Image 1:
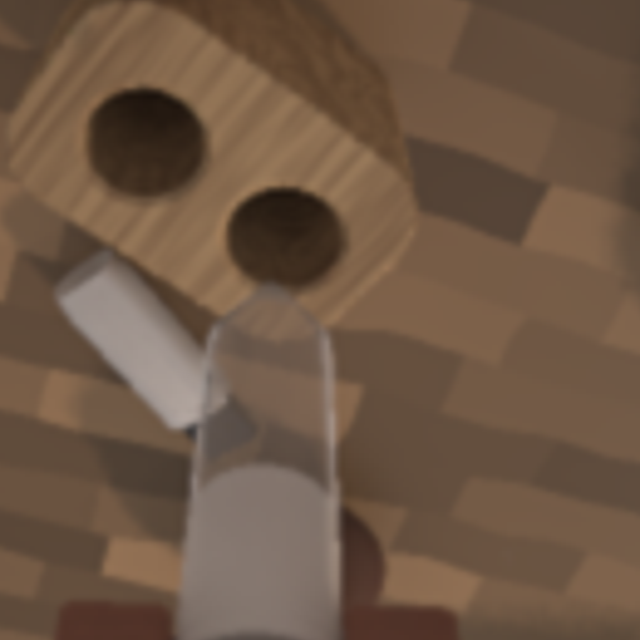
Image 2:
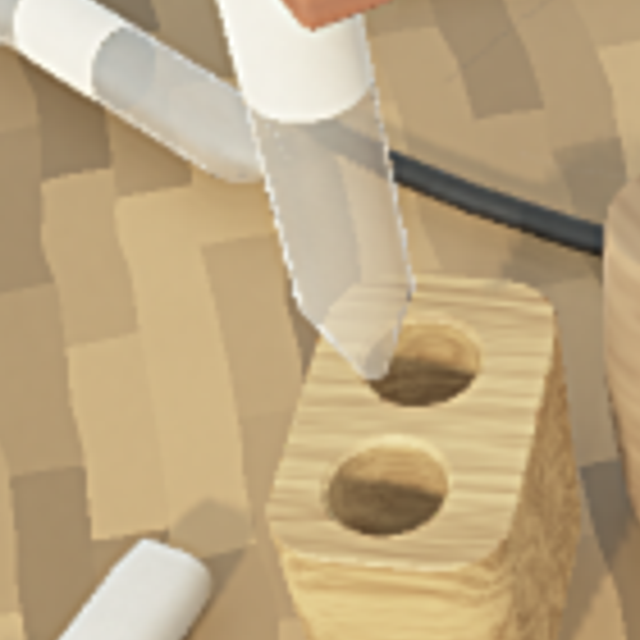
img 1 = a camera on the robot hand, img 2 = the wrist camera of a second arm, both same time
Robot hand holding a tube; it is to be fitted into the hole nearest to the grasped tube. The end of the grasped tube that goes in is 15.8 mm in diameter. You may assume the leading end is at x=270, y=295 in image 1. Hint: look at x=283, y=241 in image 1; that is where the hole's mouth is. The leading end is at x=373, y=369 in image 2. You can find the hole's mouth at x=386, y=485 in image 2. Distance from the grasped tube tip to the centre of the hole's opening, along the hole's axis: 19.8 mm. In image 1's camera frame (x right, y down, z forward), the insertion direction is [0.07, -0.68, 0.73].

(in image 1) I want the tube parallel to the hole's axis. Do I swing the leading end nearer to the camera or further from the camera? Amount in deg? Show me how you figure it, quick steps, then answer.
Leading end at x=270, y=295
50 mm back along its center line: x=261, y=549
If it were straight, that would be at x=261, y=549
The difference has a component of 0.0 px further from the camera
At about 7.01 px/mm, that's 0.0 / 7.01 = 0.0 mm
Its back end leans asin(0.0 / 50) = 0° that way
Answer: 0°

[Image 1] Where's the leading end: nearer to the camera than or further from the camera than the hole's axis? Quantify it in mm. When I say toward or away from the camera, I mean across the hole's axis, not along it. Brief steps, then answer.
Image 1: leading end at x=270, y=295, hole at x=283, y=241
Image 2: leading end at x=373, y=369, hole at x=386, y=485
Let g be the gap along the axis, d the offset away from image 1's camera, and s the offset to the right in image 1
s ≈ -1.7 mm
In image 1 it looks 7.4 mm out along the axis: 0.48 g + 0.88 d + 0.01 s = 7.4
In image 2 it looks 15.5 mm out along the axis: 0.7 g - 0.19 d - 0.69 s = 15.5
Solving: g = 19.8 mm, d = -2.4 mm
Answer: 2.4 mm nearer
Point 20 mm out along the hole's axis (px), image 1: x=282, y=311
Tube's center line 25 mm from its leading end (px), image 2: x=339, y=221
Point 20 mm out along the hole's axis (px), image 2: x=362, y=382
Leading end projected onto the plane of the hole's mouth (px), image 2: x=396, y=471
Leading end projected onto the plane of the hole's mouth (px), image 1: x=272, y=227
